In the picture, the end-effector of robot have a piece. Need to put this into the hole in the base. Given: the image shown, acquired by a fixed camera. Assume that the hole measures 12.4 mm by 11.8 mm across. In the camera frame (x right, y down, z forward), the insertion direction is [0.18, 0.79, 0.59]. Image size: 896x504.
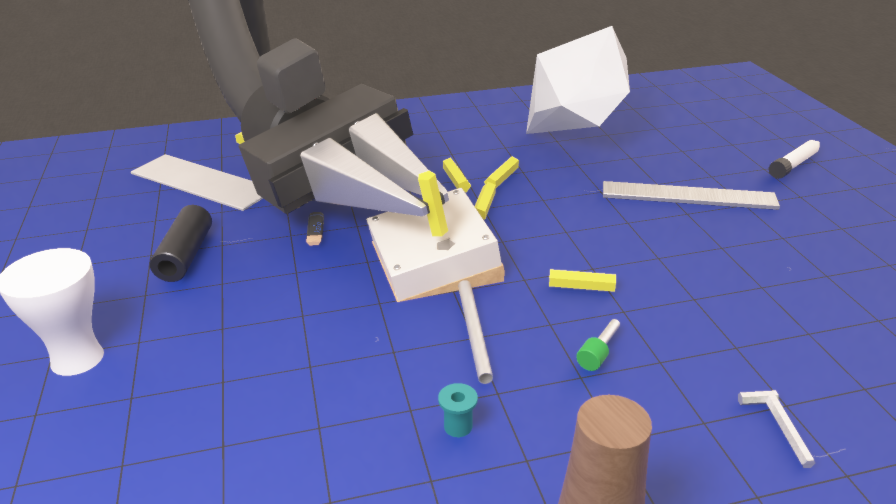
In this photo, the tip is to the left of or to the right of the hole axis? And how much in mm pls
Left, 1.6 mm
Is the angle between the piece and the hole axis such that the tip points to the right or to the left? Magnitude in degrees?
0°
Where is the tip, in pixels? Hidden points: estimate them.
x=439, y=232
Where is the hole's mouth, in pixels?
x=445, y=244
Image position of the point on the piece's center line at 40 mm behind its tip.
x=426, y=176
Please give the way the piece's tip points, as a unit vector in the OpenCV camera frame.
[0.18, 0.80, 0.58]
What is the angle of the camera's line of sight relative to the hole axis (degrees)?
55°
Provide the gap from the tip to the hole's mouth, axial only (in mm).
10.5 mm
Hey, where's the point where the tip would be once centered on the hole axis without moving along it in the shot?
x=441, y=230
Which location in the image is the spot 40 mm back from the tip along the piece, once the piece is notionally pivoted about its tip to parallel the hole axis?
x=426, y=176
